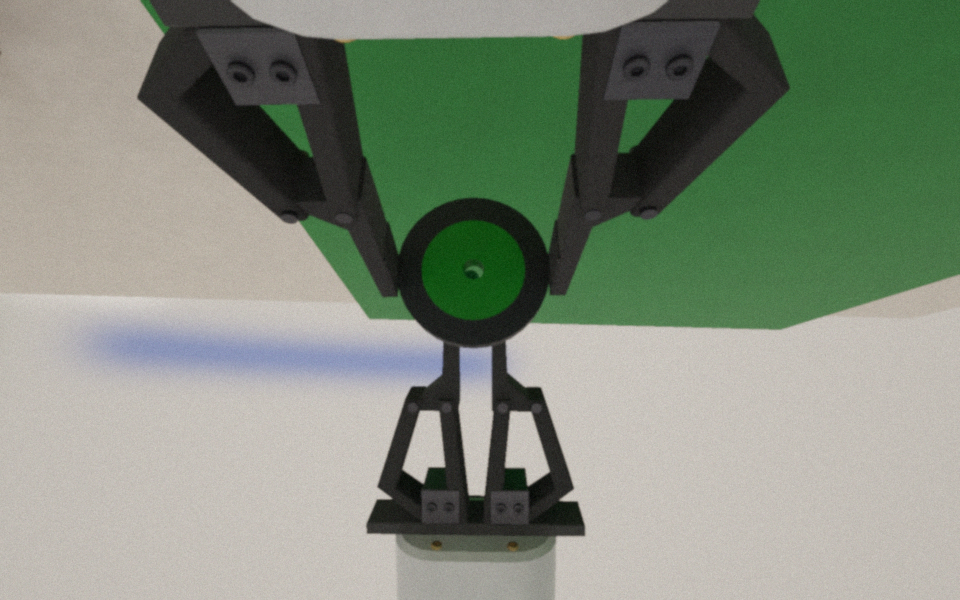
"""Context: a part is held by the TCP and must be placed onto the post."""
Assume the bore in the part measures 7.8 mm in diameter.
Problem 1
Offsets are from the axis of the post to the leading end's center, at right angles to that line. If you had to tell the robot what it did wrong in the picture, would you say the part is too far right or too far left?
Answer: I'd say it's too far right.
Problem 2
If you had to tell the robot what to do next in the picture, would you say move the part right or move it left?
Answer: I'd say move it left.
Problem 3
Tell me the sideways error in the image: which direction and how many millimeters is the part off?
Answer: Right, 1.5 mm
